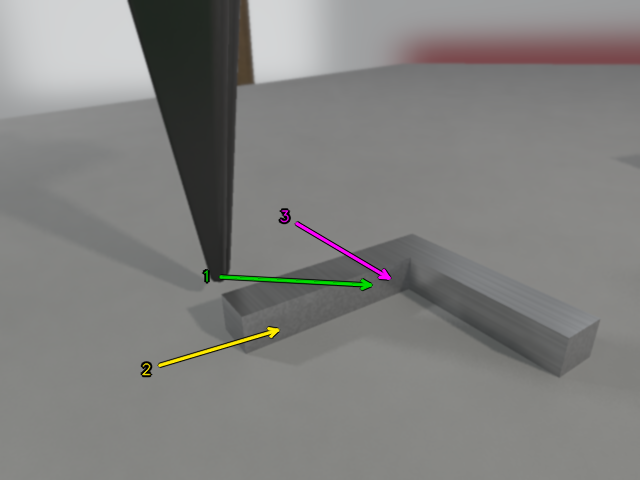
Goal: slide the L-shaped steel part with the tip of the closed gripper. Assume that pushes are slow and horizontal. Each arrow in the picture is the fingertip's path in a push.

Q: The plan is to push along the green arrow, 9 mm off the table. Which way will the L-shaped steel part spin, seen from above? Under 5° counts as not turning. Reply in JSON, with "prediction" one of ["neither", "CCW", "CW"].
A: {"prediction": "CCW"}

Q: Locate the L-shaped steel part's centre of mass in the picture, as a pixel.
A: (400, 291)
